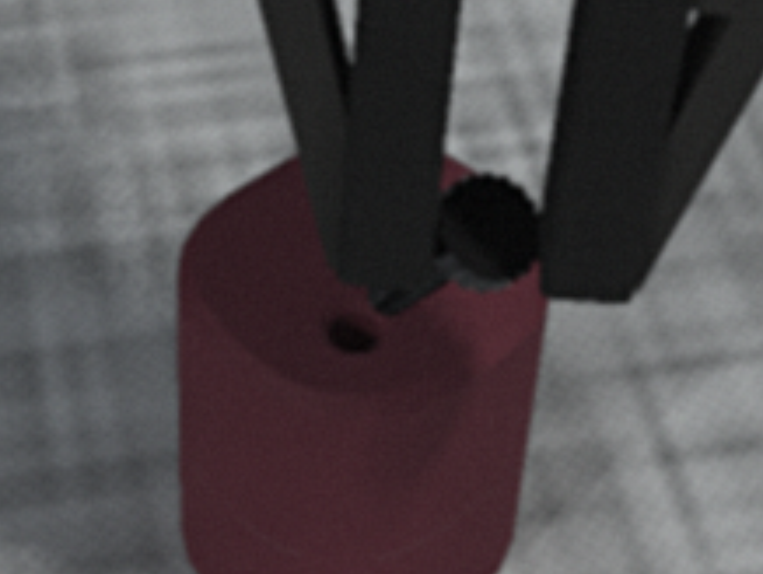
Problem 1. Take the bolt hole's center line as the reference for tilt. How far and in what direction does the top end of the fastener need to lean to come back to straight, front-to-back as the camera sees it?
23° away from the camera
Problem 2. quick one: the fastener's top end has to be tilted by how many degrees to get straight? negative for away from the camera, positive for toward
-23°
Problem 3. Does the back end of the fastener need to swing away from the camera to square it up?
Yes
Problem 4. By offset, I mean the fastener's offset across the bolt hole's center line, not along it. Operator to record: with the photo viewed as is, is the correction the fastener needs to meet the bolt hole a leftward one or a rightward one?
Leftward
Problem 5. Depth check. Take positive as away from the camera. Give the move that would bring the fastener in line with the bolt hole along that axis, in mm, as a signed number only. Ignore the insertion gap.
+3
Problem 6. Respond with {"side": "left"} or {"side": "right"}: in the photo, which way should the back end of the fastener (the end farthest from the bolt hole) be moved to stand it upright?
{"side": "left"}
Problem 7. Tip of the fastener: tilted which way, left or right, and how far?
21° to the left
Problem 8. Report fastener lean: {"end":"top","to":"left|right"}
{"end":"top","to":"right"}
